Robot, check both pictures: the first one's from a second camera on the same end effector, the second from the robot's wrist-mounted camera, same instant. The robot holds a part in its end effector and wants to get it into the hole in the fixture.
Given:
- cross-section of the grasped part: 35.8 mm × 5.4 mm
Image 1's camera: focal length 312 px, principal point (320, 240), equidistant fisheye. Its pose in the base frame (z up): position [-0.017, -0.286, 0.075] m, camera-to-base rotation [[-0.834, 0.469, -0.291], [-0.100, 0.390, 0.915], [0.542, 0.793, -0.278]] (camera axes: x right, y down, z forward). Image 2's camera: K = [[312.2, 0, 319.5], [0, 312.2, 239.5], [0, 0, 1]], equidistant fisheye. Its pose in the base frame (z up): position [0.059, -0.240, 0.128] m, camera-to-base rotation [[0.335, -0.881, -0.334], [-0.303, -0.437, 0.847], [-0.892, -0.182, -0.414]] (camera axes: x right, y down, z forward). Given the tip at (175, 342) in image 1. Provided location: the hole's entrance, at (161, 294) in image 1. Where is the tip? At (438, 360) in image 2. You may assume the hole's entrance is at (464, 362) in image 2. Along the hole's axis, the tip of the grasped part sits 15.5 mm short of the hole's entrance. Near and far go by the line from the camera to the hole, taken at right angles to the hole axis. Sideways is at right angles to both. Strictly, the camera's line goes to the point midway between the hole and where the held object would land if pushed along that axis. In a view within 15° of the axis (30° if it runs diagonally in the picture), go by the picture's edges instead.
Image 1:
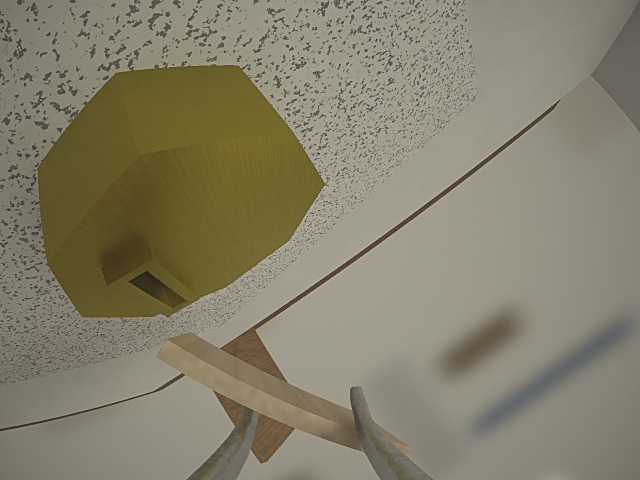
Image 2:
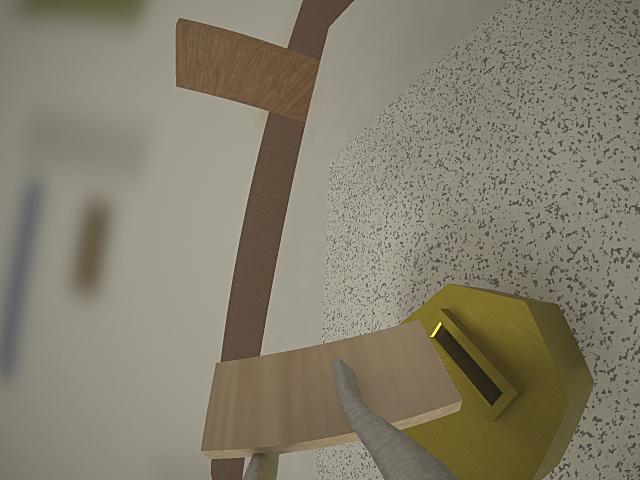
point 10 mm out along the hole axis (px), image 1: (174, 322)
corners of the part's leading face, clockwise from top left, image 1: (165, 338), (190, 331), (183, 344), (156, 357)
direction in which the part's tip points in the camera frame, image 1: [-0.87, -0.49, -0.10]
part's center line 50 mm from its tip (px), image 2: (279, 399)
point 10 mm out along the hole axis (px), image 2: (445, 365)
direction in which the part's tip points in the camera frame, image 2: [0.97, -0.22, 0.01]
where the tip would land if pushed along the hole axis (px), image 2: (467, 357)
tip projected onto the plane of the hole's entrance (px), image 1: (155, 297)
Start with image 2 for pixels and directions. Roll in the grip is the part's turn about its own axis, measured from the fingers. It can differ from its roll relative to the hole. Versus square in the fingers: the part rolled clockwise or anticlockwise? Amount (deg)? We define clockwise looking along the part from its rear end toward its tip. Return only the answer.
clockwise, 23°
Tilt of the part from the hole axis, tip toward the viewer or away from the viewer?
toward
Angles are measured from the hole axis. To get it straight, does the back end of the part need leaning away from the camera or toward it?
Toward the camera
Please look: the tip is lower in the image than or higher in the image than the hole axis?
higher
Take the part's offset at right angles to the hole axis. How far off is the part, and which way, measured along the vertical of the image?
2 mm toward the top
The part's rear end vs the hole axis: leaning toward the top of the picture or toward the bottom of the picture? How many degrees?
down, 12°
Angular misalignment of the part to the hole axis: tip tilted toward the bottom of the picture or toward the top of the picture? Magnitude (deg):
up, 12°
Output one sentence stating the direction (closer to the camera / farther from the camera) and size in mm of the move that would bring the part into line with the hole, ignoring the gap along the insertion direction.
Move it 2 mm farther from the camera.
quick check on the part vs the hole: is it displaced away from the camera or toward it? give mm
toward the camera, 2 mm
